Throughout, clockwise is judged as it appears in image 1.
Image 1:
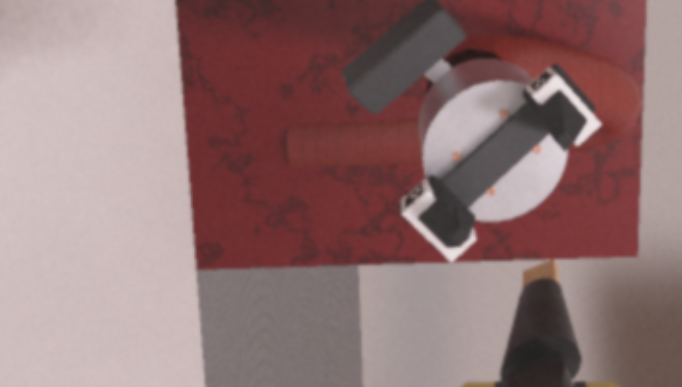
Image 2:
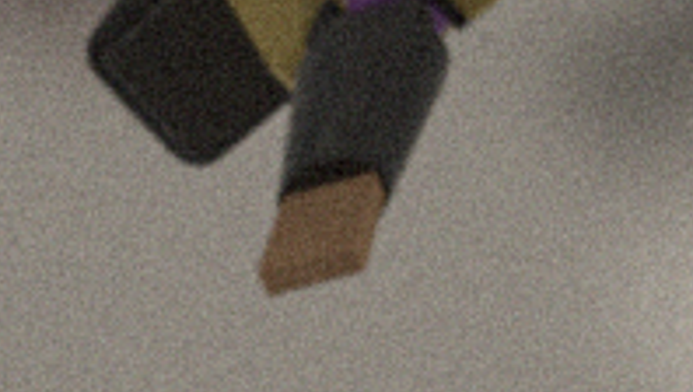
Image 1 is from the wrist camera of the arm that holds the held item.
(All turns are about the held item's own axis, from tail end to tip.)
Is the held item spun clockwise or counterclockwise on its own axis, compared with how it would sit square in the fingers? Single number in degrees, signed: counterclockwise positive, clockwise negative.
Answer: 22
